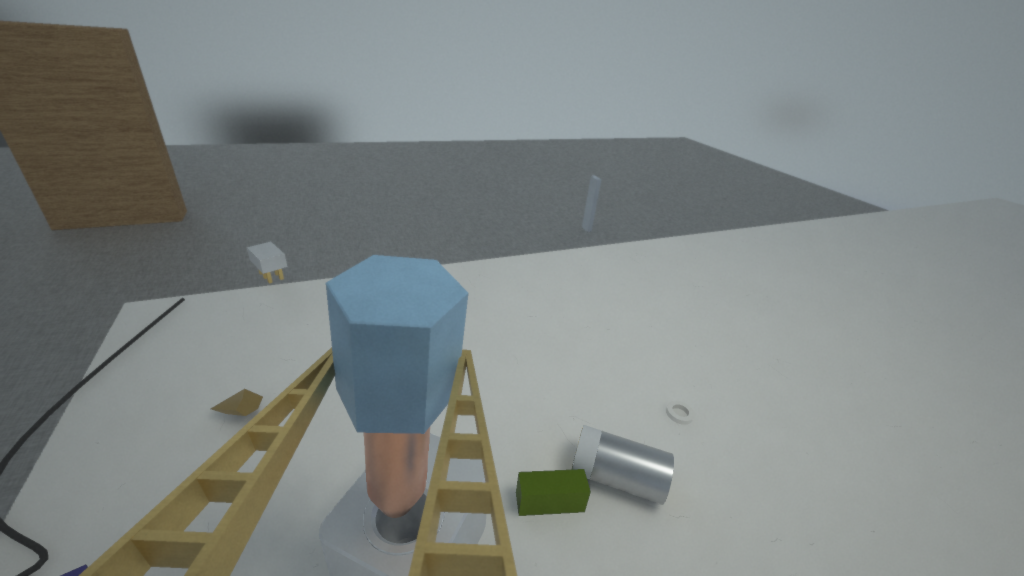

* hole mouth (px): (404, 512)
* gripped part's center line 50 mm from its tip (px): (397, 433)
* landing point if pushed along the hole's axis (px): (397, 513)
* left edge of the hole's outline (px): (375, 519)
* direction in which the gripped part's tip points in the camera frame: [-0.15, 0.83, 0.54]
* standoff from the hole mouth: 10 mm
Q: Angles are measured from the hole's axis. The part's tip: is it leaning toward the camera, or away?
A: away
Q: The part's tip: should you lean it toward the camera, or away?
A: toward
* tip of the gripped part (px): (396, 502)
